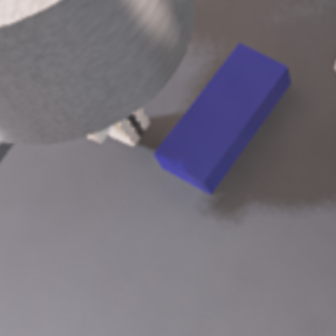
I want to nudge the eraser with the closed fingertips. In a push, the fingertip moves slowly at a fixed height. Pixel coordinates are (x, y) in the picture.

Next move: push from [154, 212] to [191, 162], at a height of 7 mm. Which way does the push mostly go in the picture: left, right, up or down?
up

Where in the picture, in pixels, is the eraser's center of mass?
[225, 117]

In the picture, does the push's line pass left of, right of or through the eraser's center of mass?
Through it

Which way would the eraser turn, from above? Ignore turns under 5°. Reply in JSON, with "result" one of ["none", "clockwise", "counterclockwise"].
{"result": "none"}
